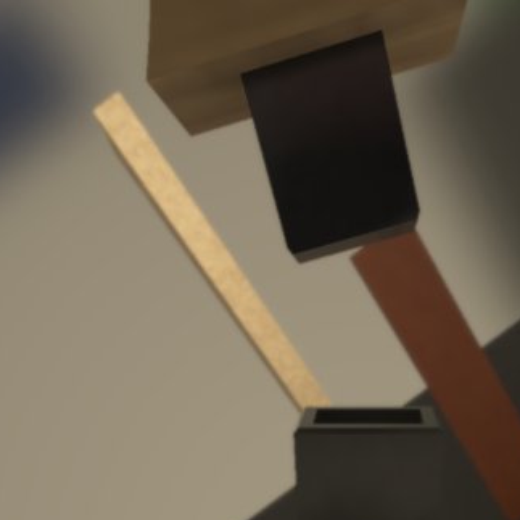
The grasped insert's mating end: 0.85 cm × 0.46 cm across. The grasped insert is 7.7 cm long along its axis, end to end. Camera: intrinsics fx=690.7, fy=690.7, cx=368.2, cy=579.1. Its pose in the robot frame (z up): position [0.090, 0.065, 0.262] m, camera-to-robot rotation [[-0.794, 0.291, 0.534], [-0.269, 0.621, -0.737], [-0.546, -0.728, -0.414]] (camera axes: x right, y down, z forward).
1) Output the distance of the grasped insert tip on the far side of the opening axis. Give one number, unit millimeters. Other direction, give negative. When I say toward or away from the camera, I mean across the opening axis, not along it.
-8
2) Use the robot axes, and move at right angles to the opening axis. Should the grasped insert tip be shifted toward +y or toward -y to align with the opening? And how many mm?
8 mm -y
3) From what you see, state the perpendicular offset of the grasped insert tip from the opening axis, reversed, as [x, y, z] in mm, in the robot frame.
[2.2, -8.1, -0.8]
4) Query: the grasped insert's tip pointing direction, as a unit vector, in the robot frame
[0.23, 0.29, -0.93]
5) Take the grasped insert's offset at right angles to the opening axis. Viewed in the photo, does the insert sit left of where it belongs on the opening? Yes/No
Yes
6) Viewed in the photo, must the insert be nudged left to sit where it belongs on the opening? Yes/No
No
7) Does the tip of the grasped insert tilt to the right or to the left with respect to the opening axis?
right
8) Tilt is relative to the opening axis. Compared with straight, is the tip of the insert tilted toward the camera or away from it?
The tip is tilted 9.5° toward the camera.
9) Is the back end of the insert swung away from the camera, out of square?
Yes
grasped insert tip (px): (355, 242)
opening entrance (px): (368, 416)
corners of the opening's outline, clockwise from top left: (316, 409), (420, 409), (424, 424), (312, 424)
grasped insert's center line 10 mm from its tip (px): (313, 66)
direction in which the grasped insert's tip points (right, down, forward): [0.25, 0.92, 0.29]
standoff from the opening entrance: 13 mm
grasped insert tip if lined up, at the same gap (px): (368, 241)
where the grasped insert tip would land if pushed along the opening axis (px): (357, 443)
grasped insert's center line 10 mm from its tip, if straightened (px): (354, 51)
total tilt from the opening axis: 17.2°
